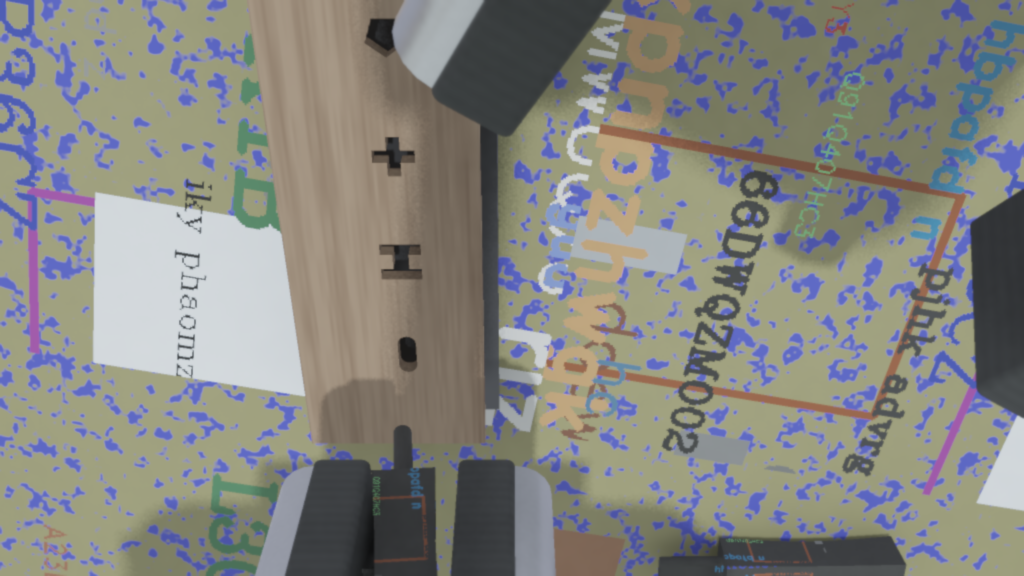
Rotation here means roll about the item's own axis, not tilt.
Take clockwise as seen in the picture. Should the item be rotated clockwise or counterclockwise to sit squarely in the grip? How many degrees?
2° counterclockwise
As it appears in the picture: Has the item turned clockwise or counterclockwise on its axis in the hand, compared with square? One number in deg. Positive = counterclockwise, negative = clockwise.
-2
